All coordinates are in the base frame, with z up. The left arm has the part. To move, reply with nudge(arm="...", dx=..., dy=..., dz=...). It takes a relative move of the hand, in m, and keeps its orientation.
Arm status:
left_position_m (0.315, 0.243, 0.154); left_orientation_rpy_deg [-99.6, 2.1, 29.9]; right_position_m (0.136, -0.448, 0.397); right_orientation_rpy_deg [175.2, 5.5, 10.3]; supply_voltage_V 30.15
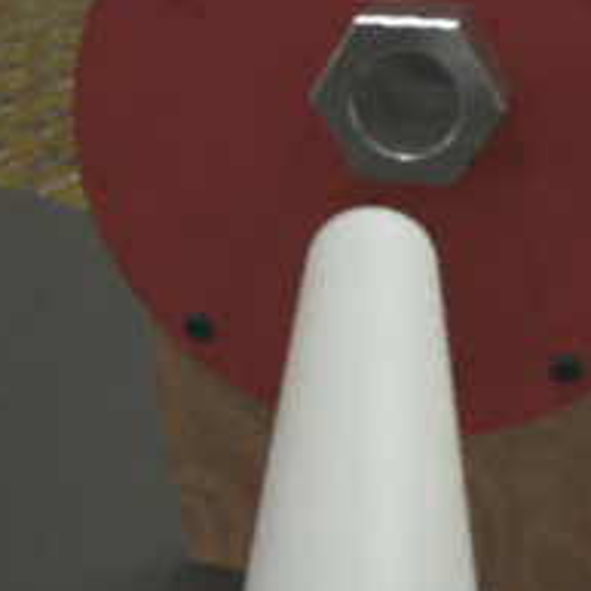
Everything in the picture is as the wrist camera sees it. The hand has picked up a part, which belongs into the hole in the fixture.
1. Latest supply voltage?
30.15 V
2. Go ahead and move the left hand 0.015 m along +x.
nudge(arm="left", dx=0.015, dy=0.000, dz=0.000)
